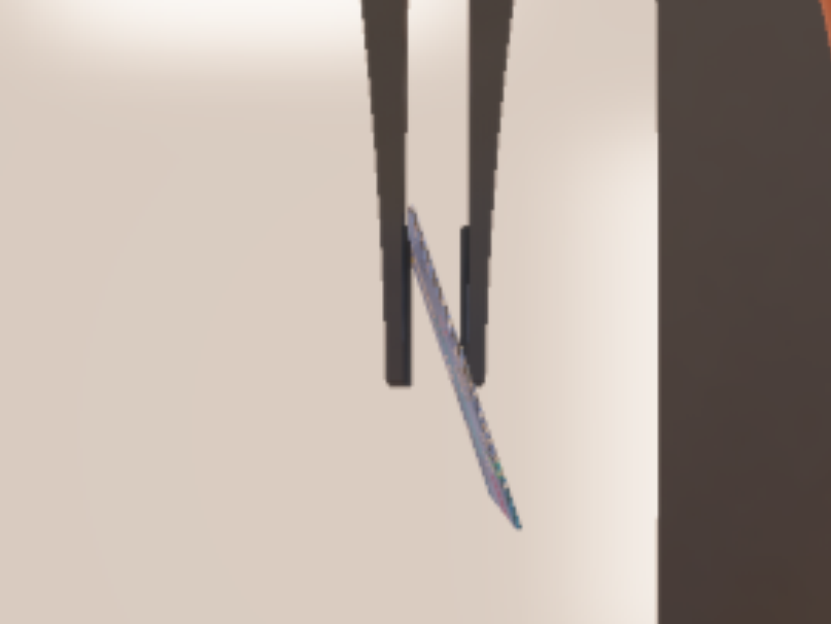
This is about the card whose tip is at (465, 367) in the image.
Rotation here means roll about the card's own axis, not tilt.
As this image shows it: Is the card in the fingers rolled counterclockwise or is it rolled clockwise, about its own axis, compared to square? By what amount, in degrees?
counterclockwise, 19°

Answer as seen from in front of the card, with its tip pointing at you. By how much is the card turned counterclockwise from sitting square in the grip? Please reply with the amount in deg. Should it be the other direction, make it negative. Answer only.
19

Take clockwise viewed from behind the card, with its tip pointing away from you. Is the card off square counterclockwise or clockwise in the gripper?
clockwise

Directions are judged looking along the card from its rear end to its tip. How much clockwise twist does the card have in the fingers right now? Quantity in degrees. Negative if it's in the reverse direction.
19
